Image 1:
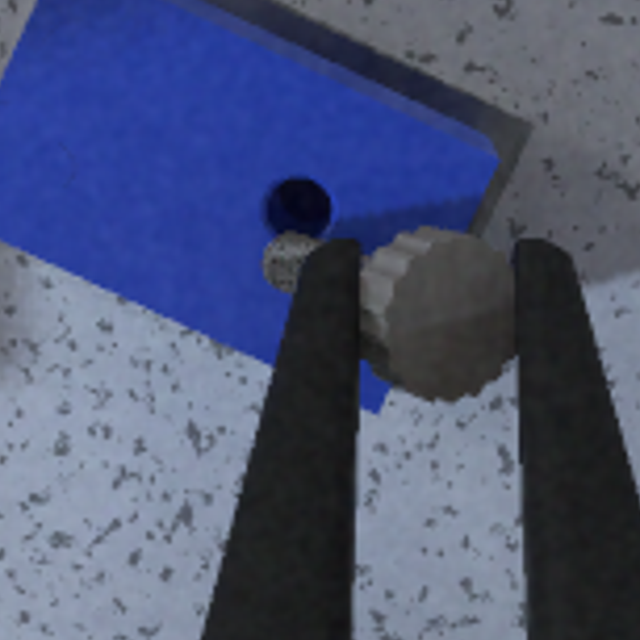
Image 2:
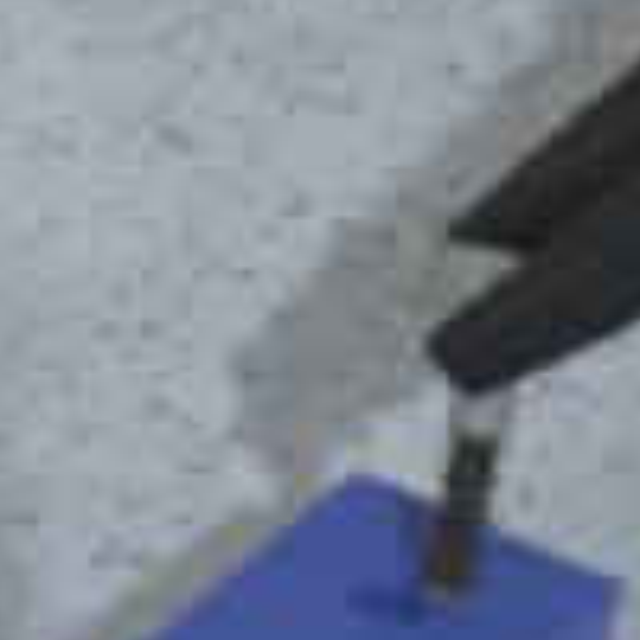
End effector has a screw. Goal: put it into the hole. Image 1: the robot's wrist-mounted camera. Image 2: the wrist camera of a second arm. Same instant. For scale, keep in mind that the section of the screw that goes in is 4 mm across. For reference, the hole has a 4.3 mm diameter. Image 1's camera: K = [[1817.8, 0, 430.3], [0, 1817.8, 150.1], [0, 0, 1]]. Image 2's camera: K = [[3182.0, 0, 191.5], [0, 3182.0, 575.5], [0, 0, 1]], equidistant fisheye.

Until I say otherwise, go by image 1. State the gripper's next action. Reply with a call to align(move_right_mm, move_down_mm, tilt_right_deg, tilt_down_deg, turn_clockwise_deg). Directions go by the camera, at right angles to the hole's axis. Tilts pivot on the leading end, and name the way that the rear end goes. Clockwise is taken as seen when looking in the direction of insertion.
align(0.7, -3.2, -31, -2, 0)
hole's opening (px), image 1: [299, 210]
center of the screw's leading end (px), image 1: [287, 261]
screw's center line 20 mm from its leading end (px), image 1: [452, 318]
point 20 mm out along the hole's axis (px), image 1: [276, 252]
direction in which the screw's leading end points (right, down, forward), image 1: [-0.53, -0.11, 0.84]
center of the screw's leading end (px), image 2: [446, 597]
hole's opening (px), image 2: [391, 597]
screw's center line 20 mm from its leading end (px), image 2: [508, 264]
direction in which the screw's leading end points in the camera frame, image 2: [-0.18, 0.98, 0.07]
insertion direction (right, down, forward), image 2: [-0.08, 0.81, 0.58]
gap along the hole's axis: 1.1 mm
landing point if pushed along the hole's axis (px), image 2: [443, 612]
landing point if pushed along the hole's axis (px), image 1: [288, 258]
